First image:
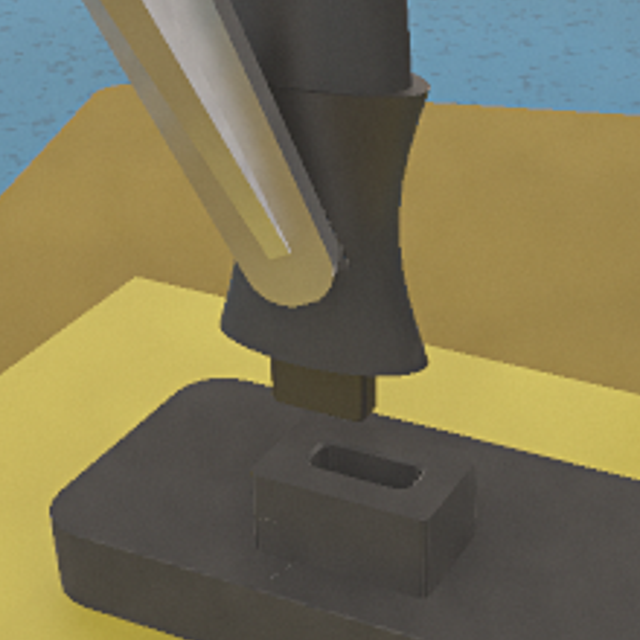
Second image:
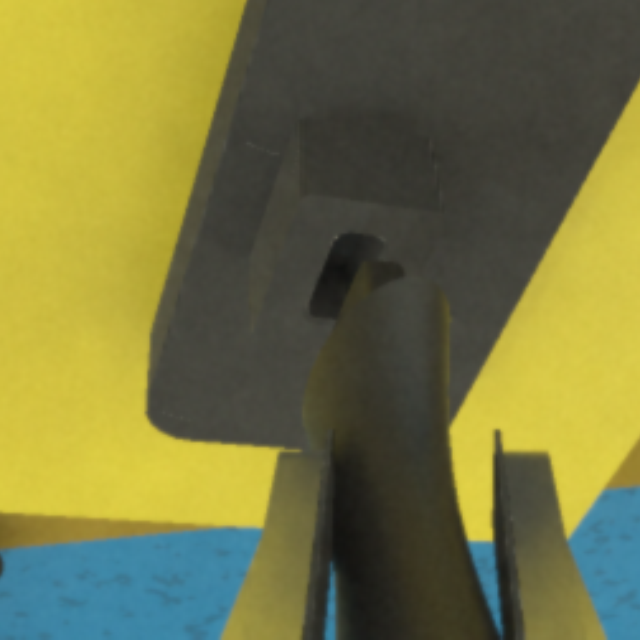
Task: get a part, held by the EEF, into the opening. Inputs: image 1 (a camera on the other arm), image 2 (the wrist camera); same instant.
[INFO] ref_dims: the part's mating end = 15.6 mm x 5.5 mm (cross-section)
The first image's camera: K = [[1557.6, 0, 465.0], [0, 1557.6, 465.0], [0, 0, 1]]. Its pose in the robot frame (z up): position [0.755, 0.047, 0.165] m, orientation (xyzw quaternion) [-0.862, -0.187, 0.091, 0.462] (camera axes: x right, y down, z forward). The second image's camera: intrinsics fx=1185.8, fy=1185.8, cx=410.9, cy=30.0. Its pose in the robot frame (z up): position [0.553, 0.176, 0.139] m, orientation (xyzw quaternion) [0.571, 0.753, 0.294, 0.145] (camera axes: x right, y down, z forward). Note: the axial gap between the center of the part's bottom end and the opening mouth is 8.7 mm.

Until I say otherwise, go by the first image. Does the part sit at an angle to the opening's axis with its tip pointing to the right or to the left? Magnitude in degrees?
0 degrees

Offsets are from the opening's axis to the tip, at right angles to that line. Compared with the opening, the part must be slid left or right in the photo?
Right

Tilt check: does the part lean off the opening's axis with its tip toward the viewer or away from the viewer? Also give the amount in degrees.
0 degrees

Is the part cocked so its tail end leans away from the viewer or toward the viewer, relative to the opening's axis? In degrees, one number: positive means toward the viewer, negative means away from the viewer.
0

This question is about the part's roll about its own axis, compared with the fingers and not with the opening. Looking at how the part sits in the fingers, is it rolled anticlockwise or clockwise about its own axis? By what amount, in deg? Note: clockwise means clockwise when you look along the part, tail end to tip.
Clockwise, 18 degrees

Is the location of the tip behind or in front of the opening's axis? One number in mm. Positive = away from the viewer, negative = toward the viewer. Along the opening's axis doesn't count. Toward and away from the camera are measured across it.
3.2

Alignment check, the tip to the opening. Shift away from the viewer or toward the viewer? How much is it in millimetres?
Toward, 3.2 mm
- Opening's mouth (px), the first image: x=365, y=463
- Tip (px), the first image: x=324, y=403
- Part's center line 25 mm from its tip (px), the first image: x=318, y=247
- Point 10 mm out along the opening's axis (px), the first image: x=363, y=406
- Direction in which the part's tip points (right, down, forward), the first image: [-0.02, 0.83, 0.55]
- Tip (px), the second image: x=366, y=301
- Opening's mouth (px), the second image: x=345, y=281
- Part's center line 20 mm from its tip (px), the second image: x=383, y=447
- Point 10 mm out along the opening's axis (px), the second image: x=351, y=344
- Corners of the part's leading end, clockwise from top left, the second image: x=362, y=258, x=405, y=263, x=369, y=342, x=328, y=338
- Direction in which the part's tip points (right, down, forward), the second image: [-0.12, -0.61, 0.78]
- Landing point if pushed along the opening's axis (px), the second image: x=360, y=247
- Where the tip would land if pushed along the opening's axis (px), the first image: x=326, y=452

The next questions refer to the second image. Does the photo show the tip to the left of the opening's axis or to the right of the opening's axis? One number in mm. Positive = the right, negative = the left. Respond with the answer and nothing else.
2.3

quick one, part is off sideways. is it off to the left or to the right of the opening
to the right

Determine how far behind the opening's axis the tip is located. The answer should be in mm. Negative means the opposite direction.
-6.1

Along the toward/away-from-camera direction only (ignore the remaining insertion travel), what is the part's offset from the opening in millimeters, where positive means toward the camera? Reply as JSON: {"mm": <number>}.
{"mm": 6.1}

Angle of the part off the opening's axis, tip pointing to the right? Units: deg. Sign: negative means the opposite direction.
0
